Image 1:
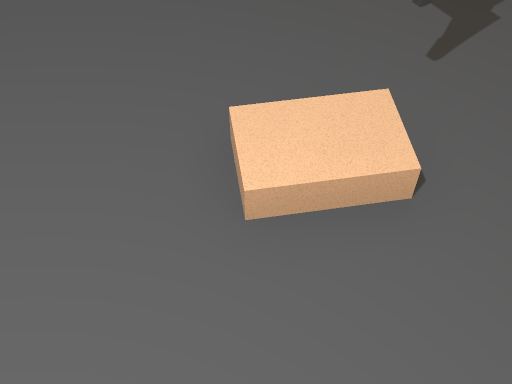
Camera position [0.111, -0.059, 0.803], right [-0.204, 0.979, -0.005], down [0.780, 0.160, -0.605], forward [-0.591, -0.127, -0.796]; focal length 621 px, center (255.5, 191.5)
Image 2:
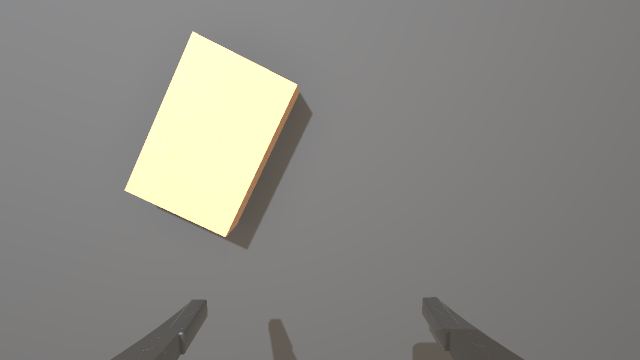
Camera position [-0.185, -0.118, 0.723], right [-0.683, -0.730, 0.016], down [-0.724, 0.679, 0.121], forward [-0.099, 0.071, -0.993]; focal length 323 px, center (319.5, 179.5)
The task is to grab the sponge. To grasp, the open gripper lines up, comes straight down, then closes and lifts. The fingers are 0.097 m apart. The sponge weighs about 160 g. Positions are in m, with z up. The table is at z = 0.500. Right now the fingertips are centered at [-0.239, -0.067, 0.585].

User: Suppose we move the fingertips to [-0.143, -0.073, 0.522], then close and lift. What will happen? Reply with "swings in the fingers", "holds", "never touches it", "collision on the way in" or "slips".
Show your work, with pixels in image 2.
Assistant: Open fingertips: [134, 140] and [293, 140]
Their height above the table: 0.022 m
Way in: clear.
The fingers overlap it by 0.006 m from their tips.
Width at the pads: 0.077 m
Once gripped, the pads press on it about 25° from head-on.
Weight: about 160 g
Center of mass: [216, 138], 0.002 m horizontally from the middle of where it's gripped
The pads can hold that.
Answer: holds

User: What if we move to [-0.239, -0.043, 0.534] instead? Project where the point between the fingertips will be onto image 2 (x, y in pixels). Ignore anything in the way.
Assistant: [286, 290]

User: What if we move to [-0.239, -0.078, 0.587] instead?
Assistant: [332, 294]

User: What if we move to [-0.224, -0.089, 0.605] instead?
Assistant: [327, 269]

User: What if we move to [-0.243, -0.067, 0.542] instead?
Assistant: [319, 273]

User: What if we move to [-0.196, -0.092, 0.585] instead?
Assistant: [288, 201]

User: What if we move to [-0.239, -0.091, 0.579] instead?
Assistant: [352, 268]
